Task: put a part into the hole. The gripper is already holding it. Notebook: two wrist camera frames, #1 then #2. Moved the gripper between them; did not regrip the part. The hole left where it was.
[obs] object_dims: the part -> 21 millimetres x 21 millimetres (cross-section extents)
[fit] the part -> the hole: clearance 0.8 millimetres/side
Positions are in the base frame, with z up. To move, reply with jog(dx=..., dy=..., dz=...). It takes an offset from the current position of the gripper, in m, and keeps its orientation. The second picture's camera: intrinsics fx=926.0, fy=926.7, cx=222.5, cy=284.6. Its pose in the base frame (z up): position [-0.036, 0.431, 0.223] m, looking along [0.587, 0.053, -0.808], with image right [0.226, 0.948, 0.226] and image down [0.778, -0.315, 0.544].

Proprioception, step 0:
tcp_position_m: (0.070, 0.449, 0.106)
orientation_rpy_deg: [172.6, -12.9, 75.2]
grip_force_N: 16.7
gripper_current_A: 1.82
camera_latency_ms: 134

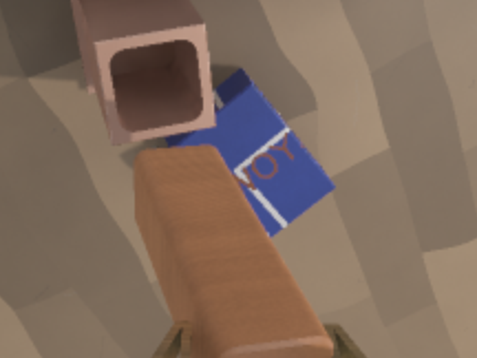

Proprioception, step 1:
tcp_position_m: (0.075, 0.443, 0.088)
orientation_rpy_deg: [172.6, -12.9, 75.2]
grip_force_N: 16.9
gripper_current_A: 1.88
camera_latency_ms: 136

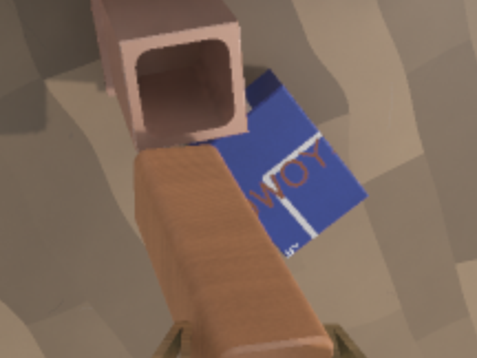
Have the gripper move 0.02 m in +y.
jog(dx=0.000, dy=0.020, dz=0.000)
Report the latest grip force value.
16.9 N
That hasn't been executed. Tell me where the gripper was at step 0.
(0.070, 0.449, 0.106)
